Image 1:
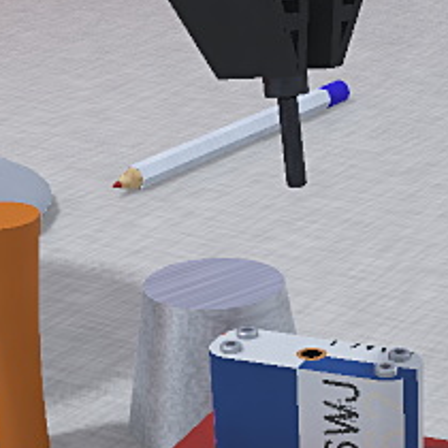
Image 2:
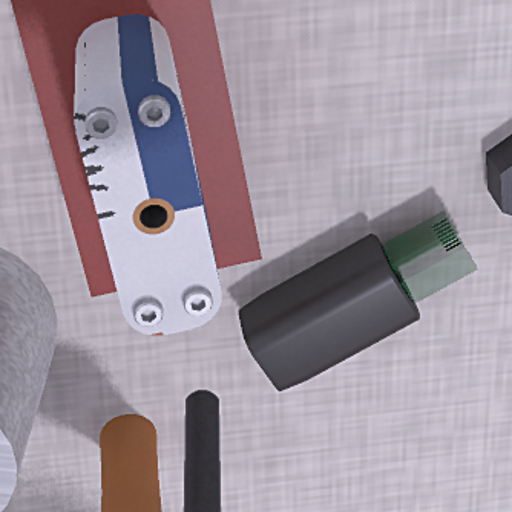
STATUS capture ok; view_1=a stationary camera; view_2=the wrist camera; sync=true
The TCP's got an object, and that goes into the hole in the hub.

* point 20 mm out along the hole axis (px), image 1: [308, 263]
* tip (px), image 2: [202, 397]
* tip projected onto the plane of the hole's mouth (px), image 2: [176, 213]
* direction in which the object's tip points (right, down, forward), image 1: [0.09, 0.96, 0.28]
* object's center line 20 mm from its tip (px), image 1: [285, 84]
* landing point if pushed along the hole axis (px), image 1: [303, 360]
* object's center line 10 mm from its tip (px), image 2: [202, 477]

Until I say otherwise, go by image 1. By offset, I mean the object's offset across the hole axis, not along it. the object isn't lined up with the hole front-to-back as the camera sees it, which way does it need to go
back, away from the camera

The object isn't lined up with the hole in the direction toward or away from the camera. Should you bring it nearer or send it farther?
Farther

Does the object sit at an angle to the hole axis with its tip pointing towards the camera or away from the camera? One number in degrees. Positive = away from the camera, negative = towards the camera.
-10.3
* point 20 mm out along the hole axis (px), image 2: [162, 303]
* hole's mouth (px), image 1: [311, 354]
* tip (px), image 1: [297, 187]
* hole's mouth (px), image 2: [153, 216]
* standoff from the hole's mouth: 37.3 mm

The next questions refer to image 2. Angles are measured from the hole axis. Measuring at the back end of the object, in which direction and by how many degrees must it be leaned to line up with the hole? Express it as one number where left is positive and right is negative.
-6.8°

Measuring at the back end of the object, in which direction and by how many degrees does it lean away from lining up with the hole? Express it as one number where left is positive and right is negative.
+6.8°

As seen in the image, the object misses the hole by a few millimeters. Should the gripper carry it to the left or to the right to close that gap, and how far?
To the left, 3.5 mm
